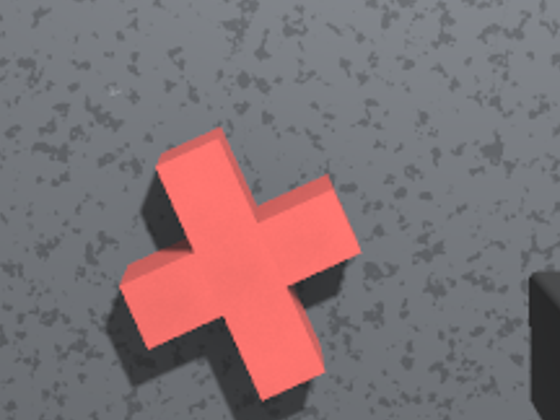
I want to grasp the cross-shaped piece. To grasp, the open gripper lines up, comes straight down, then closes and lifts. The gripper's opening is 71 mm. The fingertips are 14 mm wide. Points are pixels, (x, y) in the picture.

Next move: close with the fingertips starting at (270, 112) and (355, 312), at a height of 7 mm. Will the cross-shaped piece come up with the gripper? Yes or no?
Yes
